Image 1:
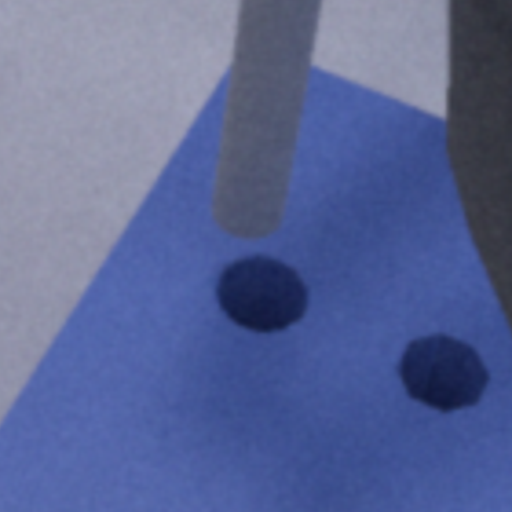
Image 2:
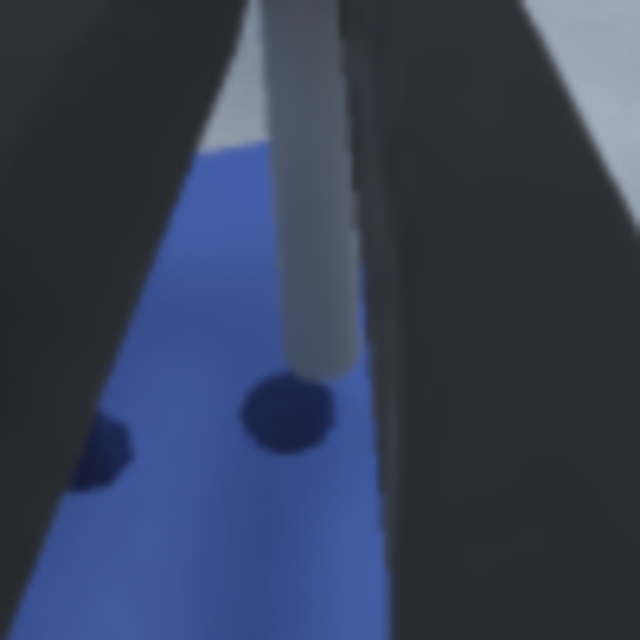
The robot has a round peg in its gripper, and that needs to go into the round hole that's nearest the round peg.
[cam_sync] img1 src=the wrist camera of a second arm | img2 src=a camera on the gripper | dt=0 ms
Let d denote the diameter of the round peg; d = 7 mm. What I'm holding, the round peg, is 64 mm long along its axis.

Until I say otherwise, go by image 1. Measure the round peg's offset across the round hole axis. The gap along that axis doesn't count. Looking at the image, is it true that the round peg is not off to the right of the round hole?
Yes
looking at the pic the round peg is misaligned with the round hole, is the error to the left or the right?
to the left
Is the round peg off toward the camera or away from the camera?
away from the camera
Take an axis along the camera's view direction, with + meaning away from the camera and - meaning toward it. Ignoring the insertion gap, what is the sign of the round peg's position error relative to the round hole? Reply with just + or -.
+
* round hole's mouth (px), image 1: [262, 292]
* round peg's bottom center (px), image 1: [247, 210]
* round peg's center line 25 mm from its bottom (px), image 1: [275, 33]
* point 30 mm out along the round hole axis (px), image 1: [297, 91]
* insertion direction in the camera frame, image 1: [-0.06, 0.69, 0.72]
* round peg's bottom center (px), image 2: [321, 349]
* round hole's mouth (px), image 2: [288, 410]
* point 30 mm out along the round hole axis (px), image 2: [273, 189]
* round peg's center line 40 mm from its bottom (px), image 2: [304, 21]
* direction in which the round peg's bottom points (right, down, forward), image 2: [0.03, 0.80, 0.60]
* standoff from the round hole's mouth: 10 mm
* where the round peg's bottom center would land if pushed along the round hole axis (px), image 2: [325, 415]
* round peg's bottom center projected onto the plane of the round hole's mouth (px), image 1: [238, 269]
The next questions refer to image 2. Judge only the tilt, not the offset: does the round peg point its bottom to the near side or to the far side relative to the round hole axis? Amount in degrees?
0.0°
